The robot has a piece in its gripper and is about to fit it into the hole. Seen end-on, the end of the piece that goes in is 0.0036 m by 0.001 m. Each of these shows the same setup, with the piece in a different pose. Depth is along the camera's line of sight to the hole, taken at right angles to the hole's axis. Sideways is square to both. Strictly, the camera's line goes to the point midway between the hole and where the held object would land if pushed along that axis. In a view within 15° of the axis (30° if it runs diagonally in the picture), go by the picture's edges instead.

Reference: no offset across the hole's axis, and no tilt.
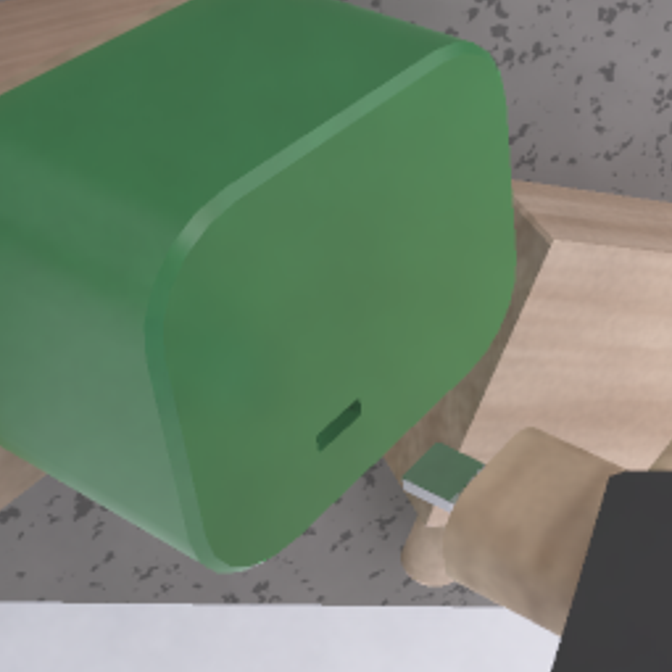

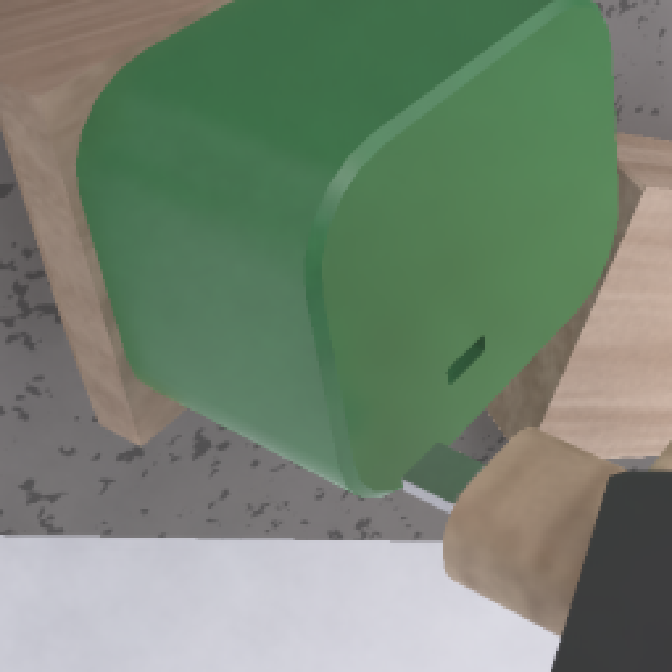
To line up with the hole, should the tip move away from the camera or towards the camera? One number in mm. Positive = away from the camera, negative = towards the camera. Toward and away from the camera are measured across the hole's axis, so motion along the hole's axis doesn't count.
4.6
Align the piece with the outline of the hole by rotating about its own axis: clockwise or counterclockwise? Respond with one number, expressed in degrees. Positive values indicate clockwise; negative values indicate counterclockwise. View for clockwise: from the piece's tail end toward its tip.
-2
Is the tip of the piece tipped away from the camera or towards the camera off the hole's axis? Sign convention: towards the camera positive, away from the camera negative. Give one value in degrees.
0
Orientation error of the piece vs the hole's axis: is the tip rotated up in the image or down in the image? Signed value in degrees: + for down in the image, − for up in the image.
0
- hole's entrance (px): (466, 359)
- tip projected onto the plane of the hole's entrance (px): (384, 447)

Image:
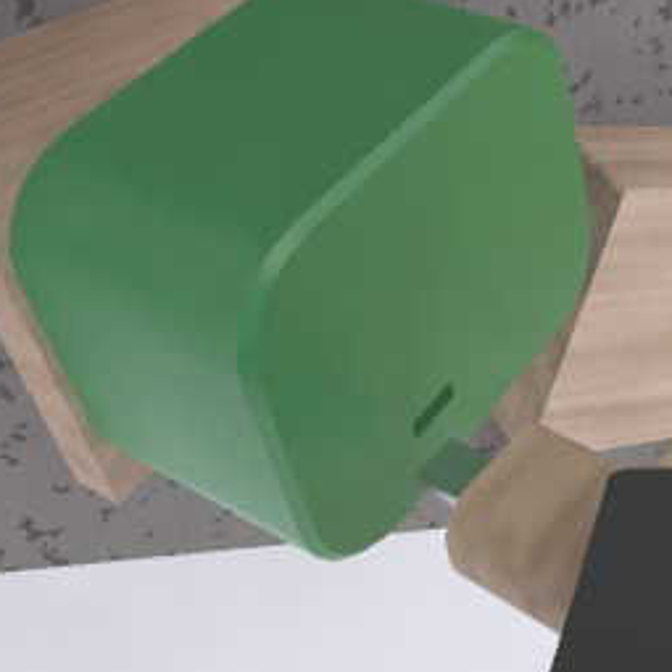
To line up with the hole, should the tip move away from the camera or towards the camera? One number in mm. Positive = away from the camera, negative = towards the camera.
1.7
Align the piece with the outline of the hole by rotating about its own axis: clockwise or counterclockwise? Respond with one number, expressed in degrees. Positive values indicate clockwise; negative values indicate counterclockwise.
-4
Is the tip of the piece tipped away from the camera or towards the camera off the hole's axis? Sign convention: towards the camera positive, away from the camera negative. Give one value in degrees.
-5
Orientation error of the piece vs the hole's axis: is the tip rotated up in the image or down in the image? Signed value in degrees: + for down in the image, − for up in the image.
-2
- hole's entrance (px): (433, 409)
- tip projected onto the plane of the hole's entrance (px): (401, 445)

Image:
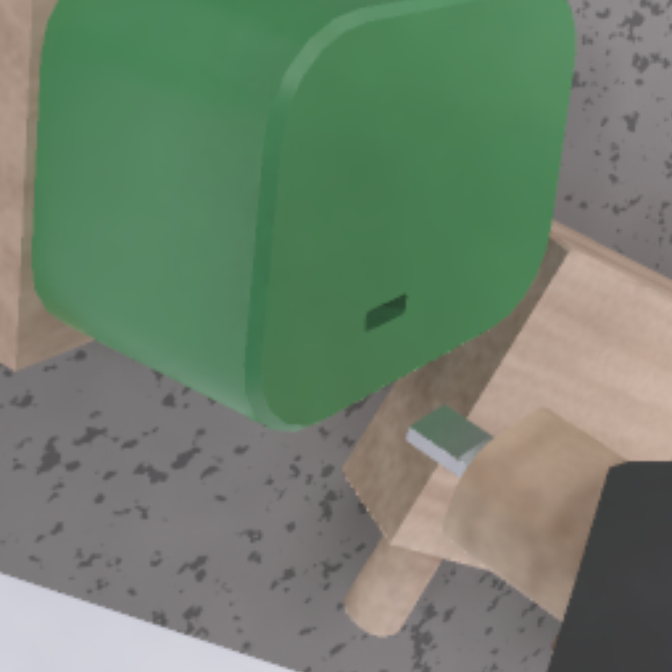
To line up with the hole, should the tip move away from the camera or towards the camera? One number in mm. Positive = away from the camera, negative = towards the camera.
1.4
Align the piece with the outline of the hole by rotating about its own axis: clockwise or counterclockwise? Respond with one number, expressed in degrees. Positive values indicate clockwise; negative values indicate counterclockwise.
0
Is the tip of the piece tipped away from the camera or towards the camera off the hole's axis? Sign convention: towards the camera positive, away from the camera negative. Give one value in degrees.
7
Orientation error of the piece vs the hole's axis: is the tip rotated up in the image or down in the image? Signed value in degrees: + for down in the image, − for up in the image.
-8
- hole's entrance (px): (385, 312)
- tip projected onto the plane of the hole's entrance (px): (338, 380)

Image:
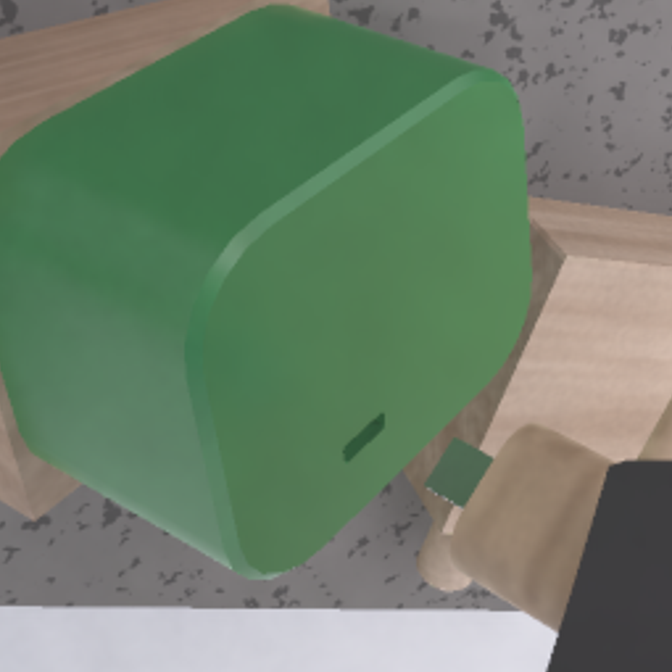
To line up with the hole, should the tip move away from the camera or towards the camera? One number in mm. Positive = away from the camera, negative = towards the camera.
1.4
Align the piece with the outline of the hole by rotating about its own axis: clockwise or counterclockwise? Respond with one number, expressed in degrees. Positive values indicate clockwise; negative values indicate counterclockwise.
29
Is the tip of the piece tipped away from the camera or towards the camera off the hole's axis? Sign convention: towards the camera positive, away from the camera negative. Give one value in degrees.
-8
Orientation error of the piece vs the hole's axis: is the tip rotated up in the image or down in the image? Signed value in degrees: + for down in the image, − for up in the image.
-3
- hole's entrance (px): (364, 437)
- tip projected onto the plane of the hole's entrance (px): (359, 423)

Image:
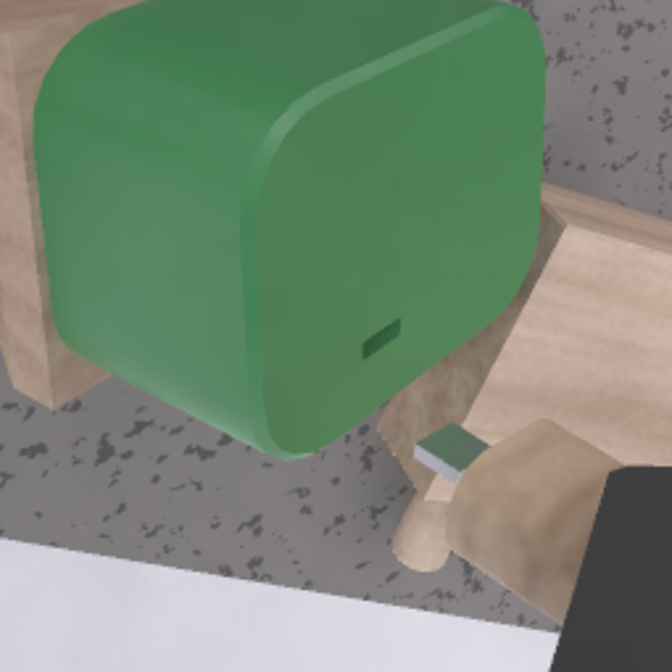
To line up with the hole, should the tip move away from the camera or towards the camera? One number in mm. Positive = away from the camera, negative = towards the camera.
5.7
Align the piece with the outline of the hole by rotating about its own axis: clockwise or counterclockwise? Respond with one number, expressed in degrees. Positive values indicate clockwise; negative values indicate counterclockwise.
-9
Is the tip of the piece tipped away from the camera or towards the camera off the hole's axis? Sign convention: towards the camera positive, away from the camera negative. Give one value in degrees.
-1
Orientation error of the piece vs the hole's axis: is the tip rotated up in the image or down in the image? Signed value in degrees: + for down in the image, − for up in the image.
-6
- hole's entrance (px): (381, 338)
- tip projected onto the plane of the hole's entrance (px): (309, 379)

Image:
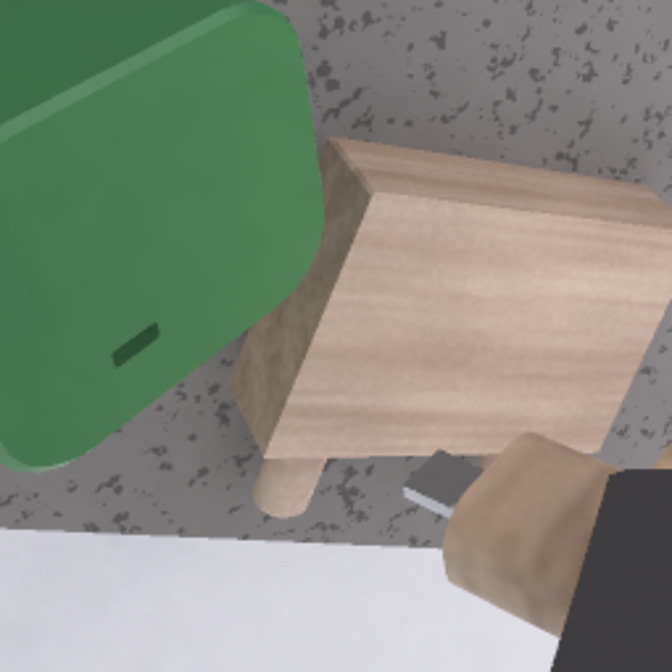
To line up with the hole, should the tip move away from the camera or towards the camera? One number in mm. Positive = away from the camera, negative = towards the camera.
1.8
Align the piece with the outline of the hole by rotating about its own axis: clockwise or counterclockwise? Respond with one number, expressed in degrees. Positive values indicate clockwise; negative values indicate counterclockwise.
0
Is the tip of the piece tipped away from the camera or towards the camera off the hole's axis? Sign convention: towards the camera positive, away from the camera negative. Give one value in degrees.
-2
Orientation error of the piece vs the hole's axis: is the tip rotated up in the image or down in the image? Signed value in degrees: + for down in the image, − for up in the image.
1
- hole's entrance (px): (136, 344)
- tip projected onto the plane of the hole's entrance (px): (127, 326)

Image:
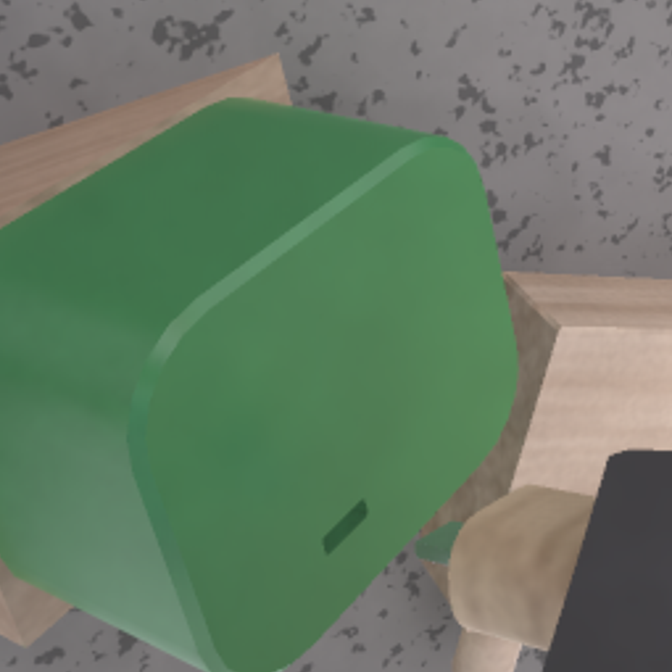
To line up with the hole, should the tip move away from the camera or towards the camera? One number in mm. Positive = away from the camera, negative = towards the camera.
-0.9
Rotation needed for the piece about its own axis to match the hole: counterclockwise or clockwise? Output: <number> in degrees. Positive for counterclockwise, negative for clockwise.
19
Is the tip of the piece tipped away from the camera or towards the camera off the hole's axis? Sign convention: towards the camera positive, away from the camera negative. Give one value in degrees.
-7
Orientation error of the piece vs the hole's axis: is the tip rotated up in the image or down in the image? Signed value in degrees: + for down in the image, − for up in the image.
6
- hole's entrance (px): (345, 526)
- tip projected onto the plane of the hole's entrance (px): (361, 510)
